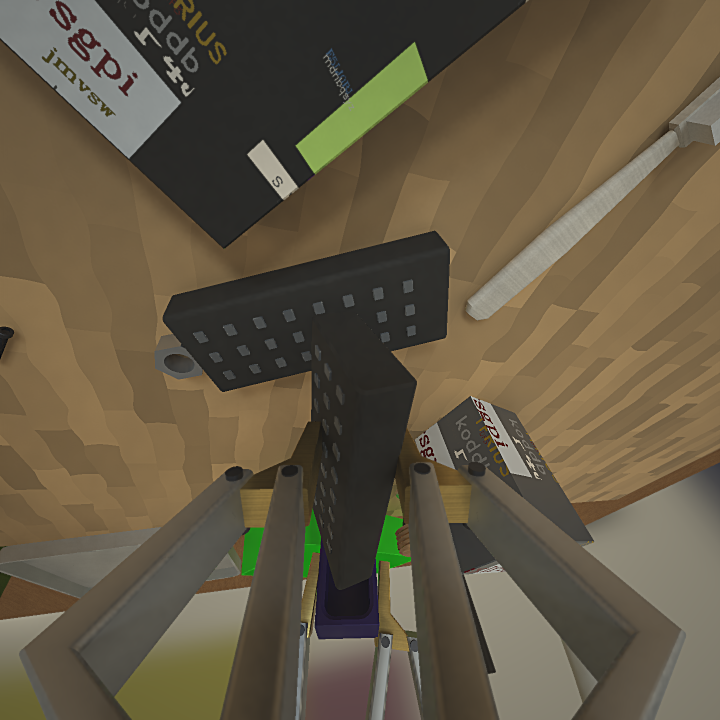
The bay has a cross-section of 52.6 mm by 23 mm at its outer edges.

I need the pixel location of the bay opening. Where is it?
(347, 555)

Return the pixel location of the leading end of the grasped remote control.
(338, 534)

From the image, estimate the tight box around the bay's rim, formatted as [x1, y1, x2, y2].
[323, 508, 370, 615]

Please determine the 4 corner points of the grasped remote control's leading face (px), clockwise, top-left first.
(311, 499), (338, 490), (371, 575), (338, 589)

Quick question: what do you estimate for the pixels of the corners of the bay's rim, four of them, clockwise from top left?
(329, 509), (366, 508), (370, 614), (323, 615)

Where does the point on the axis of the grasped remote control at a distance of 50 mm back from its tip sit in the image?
(344, 469)

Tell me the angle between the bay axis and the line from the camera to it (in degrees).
21 degrees

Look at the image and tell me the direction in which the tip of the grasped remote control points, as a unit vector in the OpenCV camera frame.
[-0.09, 0.84, 0.54]

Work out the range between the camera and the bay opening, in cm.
20.4 cm

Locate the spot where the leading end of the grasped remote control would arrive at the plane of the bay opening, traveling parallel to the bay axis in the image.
(340, 557)

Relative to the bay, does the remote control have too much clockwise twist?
No.

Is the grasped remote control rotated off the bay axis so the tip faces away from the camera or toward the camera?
Toward

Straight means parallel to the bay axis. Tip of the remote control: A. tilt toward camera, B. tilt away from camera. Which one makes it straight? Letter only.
B

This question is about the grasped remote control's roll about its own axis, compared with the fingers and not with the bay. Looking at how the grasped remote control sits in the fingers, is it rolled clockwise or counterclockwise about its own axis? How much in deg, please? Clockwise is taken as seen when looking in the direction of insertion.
Counterclockwise, 21 degrees

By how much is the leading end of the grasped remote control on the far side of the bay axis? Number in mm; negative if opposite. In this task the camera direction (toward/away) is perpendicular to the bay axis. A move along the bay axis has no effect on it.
-0.4

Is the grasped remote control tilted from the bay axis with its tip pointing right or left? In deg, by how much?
Left, 6 degrees

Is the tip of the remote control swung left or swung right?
It's swung left.

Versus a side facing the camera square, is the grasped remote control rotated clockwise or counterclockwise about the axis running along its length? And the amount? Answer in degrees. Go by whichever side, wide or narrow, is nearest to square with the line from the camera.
Counterclockwise, 25 degrees
